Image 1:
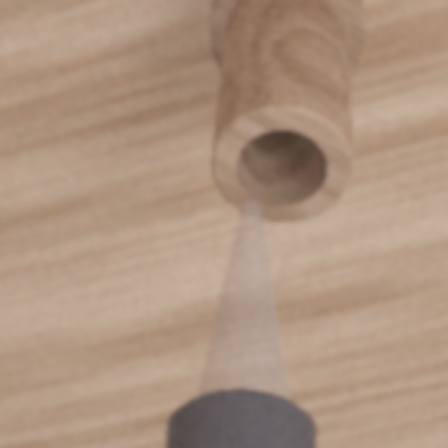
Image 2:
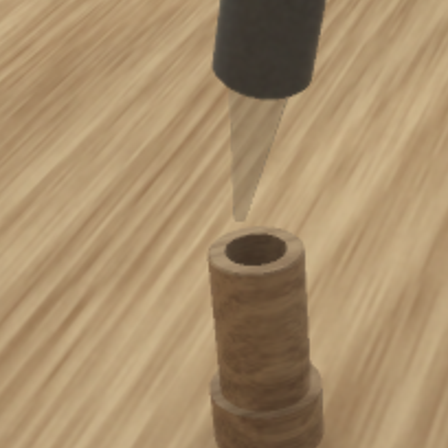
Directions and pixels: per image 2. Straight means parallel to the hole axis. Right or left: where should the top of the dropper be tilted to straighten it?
left

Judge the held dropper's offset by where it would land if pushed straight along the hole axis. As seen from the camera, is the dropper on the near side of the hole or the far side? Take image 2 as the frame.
near

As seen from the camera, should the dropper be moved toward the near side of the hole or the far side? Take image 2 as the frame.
far

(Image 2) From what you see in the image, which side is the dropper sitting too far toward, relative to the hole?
The left

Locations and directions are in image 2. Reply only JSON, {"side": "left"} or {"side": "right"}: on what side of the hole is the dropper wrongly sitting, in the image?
{"side": "left"}

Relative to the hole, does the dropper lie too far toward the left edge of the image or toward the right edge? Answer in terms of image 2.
It lies too far toward the left edge.

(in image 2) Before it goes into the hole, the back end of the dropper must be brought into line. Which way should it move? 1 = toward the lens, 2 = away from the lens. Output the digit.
2
